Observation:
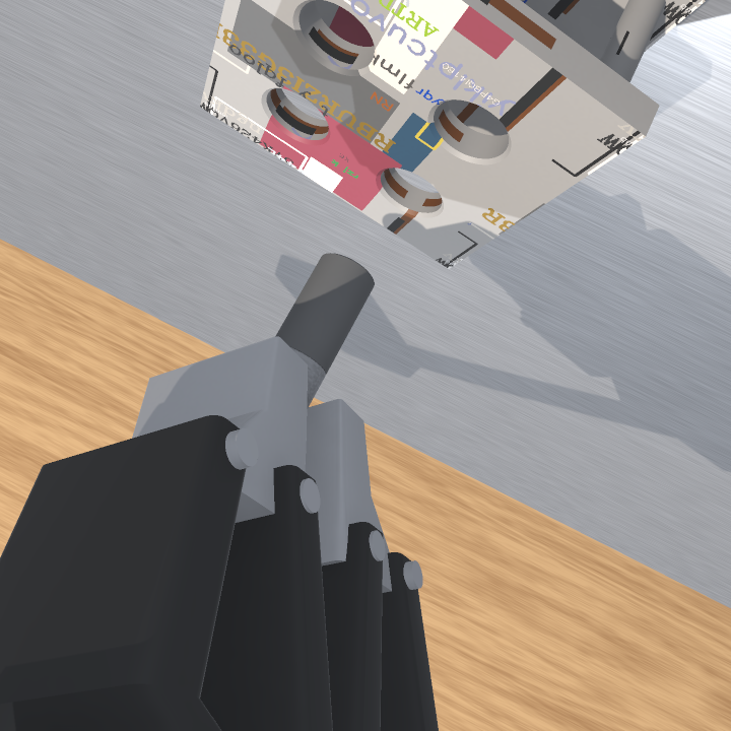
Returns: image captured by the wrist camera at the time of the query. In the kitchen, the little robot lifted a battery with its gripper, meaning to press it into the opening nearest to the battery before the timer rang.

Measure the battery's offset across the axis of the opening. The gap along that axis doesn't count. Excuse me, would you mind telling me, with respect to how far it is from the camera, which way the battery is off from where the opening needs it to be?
Too far from the camera
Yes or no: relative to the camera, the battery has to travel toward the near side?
Yes
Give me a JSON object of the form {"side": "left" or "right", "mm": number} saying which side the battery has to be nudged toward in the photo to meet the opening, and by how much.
{"side": "right", "mm": 3}
